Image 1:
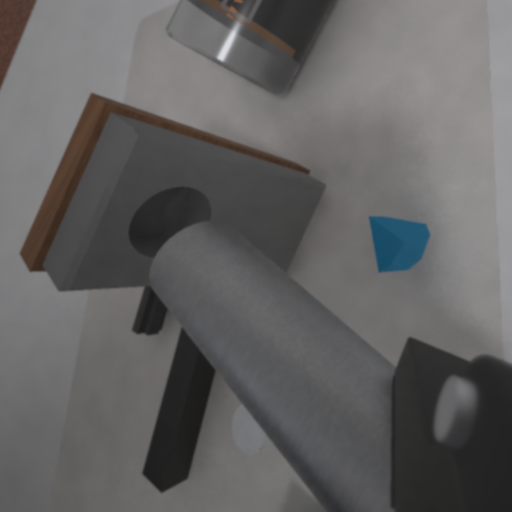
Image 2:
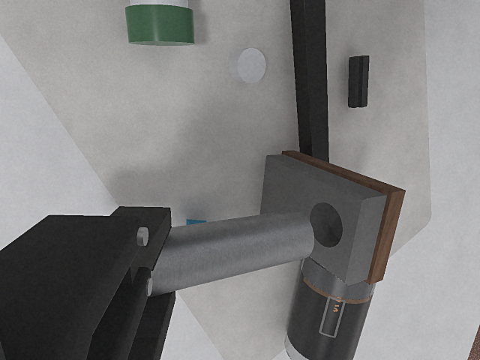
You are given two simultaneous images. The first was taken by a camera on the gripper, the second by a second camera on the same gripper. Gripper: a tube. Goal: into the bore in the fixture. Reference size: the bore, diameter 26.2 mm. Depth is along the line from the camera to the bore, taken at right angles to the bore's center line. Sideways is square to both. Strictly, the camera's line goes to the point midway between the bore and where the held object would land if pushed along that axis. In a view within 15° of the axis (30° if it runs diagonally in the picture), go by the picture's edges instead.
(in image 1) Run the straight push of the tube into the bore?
Not yet. Shift the tube 3.0 mm toward the top of the picture and 3.4 mm further from the camera. Then push it straight in.
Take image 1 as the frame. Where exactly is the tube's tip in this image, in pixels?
(198, 260)
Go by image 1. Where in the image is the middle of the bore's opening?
(173, 222)
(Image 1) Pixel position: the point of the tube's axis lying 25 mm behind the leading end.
(247, 310)
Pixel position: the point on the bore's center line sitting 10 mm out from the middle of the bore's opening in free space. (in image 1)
(188, 236)
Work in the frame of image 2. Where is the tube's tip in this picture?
(296, 234)
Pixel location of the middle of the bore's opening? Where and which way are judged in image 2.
(325, 224)
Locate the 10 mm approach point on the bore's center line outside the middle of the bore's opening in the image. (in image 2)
(311, 227)
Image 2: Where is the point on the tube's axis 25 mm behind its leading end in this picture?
(257, 241)
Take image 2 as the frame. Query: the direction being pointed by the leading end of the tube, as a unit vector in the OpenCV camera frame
[0.86, -0.06, 0.50]
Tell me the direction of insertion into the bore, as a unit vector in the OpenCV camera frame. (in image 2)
[0.87, -0.08, 0.48]
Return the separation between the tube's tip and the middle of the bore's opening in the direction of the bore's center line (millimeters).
24.5 mm
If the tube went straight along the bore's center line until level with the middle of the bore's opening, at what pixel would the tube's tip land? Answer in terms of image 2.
(330, 227)
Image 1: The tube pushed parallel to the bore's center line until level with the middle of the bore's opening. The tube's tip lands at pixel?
(159, 223)
